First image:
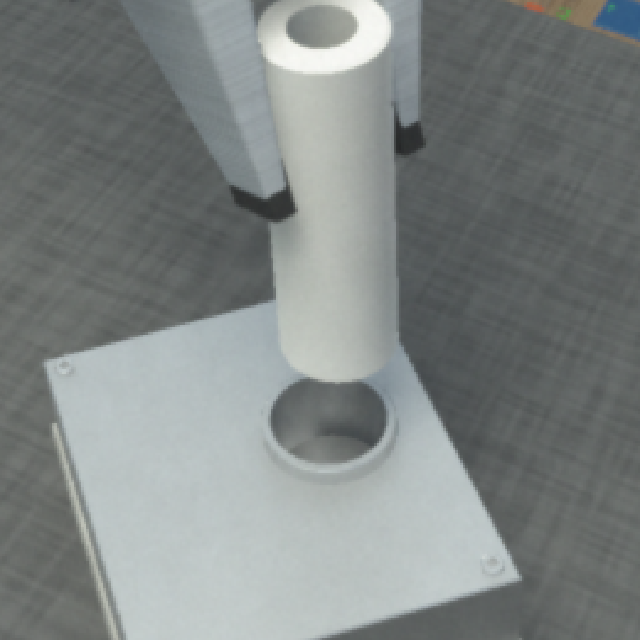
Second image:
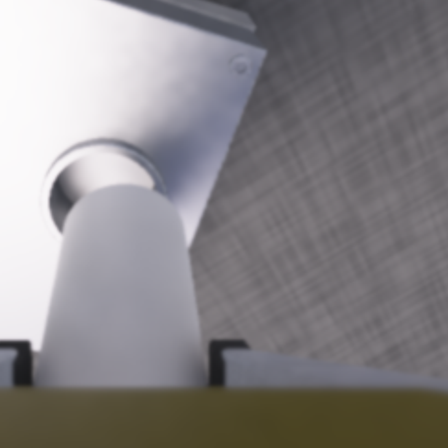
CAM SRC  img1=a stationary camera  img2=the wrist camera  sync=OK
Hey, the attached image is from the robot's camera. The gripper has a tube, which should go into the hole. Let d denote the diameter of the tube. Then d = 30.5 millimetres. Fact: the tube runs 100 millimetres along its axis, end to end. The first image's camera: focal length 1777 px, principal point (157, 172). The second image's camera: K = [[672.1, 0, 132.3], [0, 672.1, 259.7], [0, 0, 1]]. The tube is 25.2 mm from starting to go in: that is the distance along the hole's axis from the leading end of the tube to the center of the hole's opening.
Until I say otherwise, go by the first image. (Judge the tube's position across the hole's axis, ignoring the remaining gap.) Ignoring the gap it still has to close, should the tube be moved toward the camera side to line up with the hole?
Yes
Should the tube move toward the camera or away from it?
toward
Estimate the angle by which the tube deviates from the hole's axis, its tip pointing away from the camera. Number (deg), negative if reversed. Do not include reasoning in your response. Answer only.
0
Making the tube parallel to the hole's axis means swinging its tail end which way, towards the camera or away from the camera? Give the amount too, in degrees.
0 degrees
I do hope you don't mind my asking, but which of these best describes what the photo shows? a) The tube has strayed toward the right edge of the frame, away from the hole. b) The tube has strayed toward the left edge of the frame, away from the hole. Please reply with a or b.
a
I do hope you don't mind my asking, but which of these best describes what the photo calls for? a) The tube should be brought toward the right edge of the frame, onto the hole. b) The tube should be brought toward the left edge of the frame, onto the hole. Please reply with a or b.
b
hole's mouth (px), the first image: (328, 418)
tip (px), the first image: (338, 337)
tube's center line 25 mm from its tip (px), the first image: (334, 269)
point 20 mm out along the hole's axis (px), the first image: (325, 367)
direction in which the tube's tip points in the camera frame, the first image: [0.10, 0.74, 0.66]
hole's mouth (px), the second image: (103, 205)
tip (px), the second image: (124, 240)
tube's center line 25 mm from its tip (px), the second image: (122, 294)
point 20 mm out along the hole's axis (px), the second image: (100, 238)
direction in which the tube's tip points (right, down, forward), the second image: [0.00, -0.49, 0.87]
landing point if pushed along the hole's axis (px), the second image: (125, 197)
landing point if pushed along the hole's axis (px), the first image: (342, 402)
